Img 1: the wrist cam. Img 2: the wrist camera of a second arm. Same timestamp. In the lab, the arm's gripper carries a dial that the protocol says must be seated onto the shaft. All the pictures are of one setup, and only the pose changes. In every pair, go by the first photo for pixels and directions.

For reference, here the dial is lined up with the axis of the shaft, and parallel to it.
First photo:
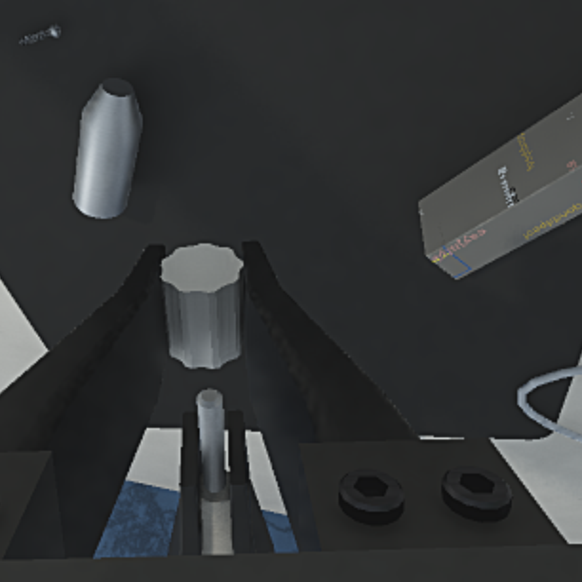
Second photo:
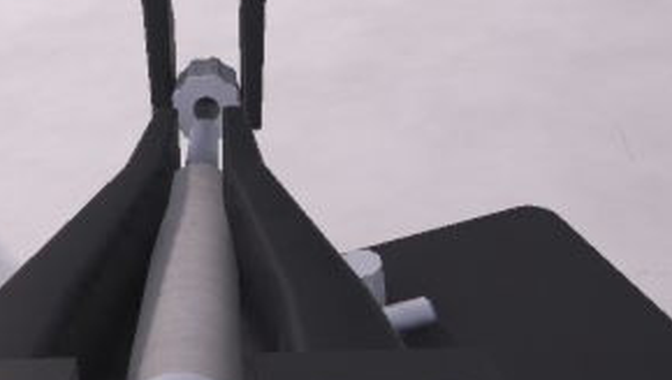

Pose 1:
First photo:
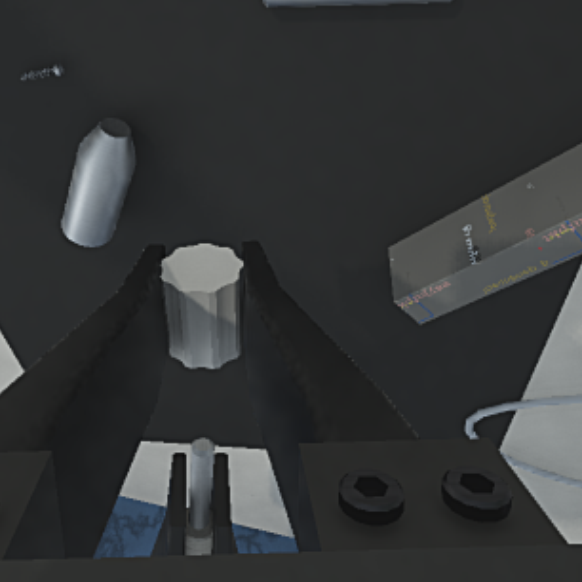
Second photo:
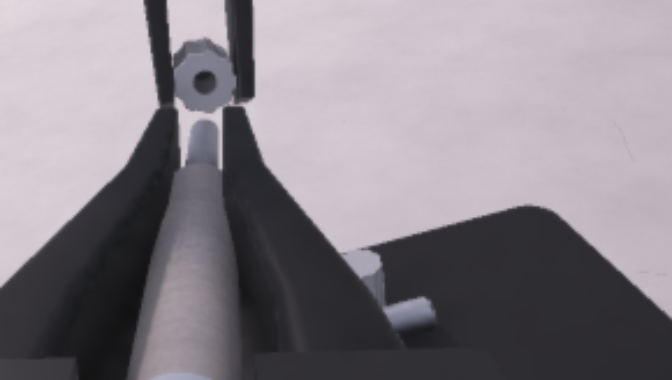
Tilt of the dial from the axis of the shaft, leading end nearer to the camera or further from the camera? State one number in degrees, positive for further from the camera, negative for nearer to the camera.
0

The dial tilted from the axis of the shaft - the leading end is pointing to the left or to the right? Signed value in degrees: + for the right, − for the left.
5

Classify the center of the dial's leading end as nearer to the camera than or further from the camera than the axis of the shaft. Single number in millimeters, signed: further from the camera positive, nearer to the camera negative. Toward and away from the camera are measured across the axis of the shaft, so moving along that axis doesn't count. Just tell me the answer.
-2
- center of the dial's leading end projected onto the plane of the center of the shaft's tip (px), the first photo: [200, 450]
